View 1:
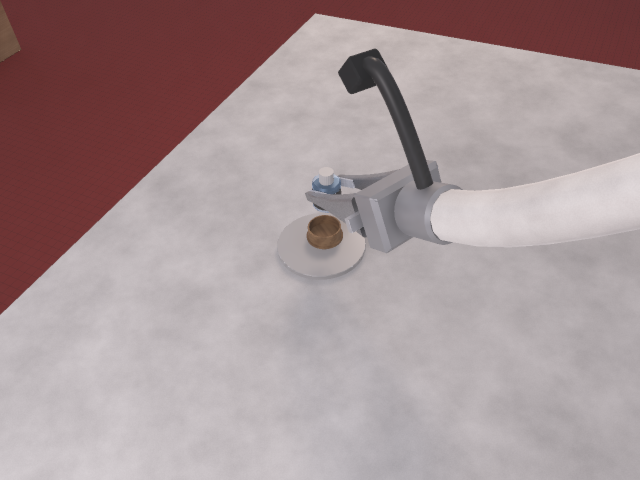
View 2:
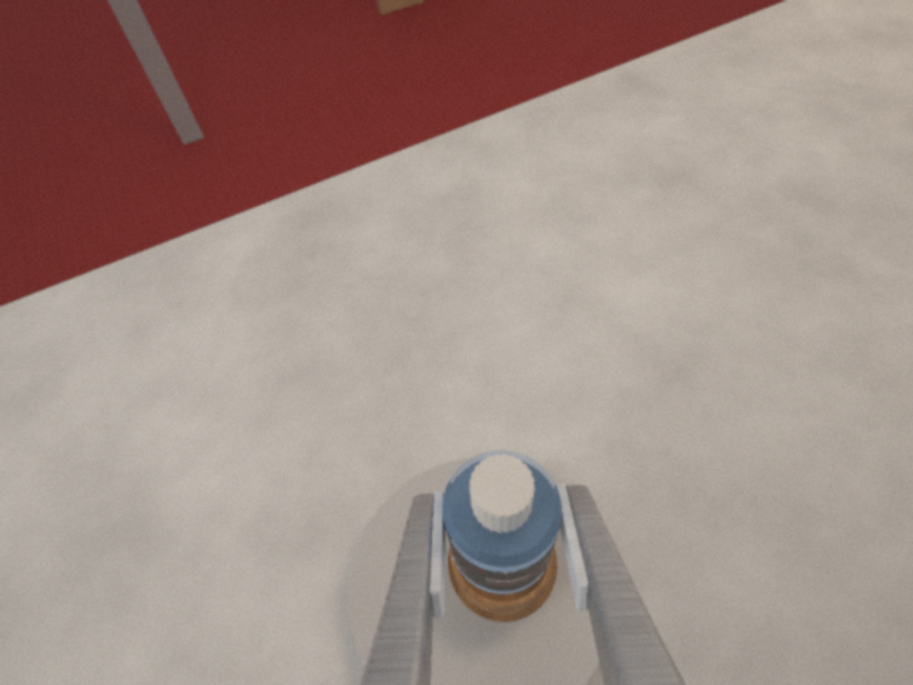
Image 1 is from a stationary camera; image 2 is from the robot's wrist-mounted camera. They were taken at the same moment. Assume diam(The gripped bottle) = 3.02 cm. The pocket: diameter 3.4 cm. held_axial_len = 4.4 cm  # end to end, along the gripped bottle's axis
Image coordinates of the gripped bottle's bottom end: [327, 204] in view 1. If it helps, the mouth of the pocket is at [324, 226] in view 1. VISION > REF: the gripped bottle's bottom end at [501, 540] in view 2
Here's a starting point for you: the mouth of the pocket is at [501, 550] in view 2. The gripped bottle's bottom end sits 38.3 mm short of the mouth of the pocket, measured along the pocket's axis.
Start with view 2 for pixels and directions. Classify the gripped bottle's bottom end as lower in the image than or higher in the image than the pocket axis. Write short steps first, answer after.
Lower end at [501, 540], pocket at [501, 550]
Gap along the axis ≈ 38.3 mm
Pushed straight in, it lands at [502, 574]
Its miss has a component of 23.4 px down in the image
Scale that way ≈ 2.92 px/mm
Offset = 23.4 / 2.92 = 8.0 mm
=> Lower
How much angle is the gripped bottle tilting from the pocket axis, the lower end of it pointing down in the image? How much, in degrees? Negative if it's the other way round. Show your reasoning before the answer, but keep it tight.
Lower end at [501, 540]
30 mm back along its center line: [501, 505]
If it were straight, that would be at [500, 504]
The difference has a component of 1.3 px down in the image
At about 3.86 px/mm, that's 1.3 / 3.86 = 0.3 mm
Its back end leans asin(0.3 / 30) = 1° that way, so its lower end points up in the image
=> -1
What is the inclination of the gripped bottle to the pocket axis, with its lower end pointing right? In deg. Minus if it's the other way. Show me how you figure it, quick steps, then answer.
Lower end at [501, 540]
30 mm back along its center line: [501, 505]
If it were straight, that would be at [500, 504]
The difference has a component of 1.6 px right
At about 3.95 px/mm, that's 1.6 / 3.95 = 0.4 mm
Its back end leans asin(0.4 / 30) = 1° that way, so its lower end points left
=> -1
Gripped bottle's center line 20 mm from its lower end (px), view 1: [326, 190]
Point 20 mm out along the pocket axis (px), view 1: [323, 212]
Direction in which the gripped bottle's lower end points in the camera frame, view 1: [0.03, 0.70, 0.71]
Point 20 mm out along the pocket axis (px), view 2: [501, 533]
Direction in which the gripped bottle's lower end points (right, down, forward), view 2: [0.06, 0.58, 0.81]
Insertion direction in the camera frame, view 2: [0.07, 0.59, 0.81]
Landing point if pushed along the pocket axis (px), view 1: [328, 230]
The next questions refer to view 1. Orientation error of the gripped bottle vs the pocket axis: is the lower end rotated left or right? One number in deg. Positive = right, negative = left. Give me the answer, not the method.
-1
